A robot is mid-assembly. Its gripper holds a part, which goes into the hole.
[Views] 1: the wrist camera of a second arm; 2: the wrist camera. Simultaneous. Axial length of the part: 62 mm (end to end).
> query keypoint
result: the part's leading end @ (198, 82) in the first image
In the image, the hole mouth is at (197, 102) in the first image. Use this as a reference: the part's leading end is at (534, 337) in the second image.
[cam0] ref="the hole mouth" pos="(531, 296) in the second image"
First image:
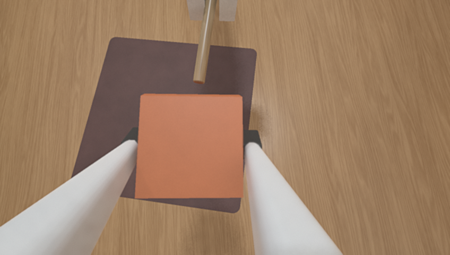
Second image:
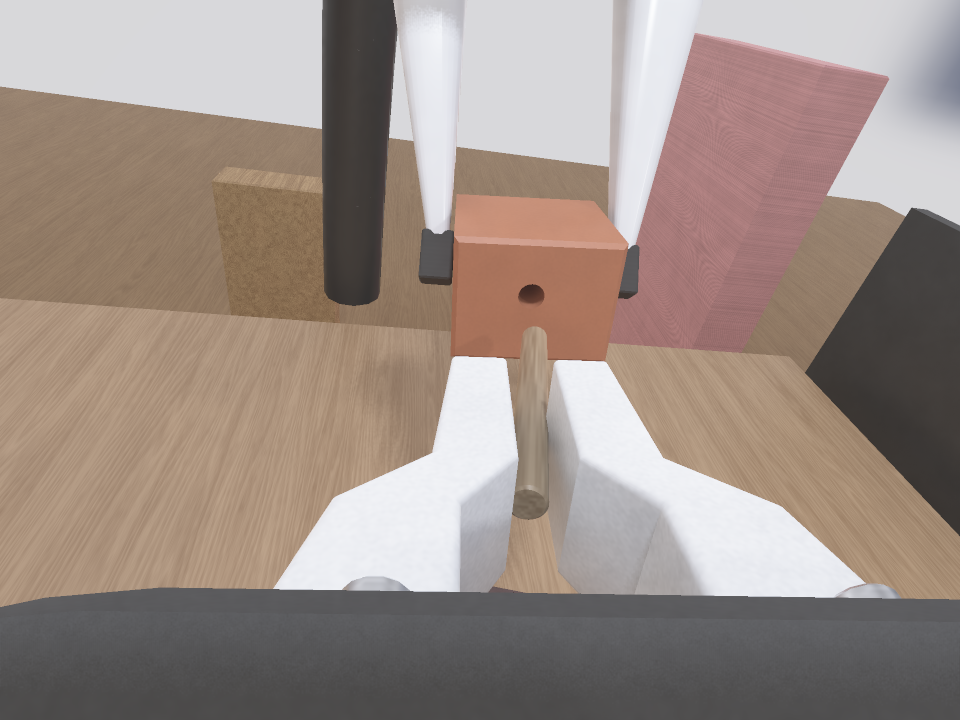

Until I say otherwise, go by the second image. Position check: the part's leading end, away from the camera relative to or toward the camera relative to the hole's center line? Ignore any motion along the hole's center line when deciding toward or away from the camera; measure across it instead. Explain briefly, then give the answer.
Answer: The second image: leading end at (534, 337), hole at (531, 296)
The first image: leading end at (198, 82), hole at (197, 102)
Let g be the gap along the axis, d the offset away from the second image's camera, and s the offset to the right in the second image
s ≈ -1.7 mm
In the second image it looks 9.8 mm out along the axis: 0.42 g + 0.91 d + 0.01 s = 9.8
In the first image it looks 10.3 mm out along the axis: 0.97 g - 0.25 d + 0.06 s = 10.3
Solving: g = 12.1 mm, d = 5.2 mm
Answer: away
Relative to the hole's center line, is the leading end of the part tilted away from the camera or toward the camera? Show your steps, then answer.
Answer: Leading end at (534, 337)
50 mm back along its center line: (529, 455)
If it were straight, that would be at (568, 482)
The difference has a component of 31.3 px toward the camera
At about 4.64 px/mm, that's 31.3 / 4.64 = 6.7 mm
Its tail end leans asin(6.7 / 50) = 8° that way, so its leading end points away from the camera
Answer: away
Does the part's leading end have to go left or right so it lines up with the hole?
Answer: right
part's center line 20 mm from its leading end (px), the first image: (204, 45)
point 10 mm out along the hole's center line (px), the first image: (197, 82)
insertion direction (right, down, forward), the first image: [0.00, 0.99, -0.15]
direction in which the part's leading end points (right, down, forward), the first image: [-0.14, 0.99, -0.05]
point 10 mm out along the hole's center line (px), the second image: (535, 313)
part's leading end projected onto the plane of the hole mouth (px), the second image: (529, 315)
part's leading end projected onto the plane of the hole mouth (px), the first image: (198, 105)
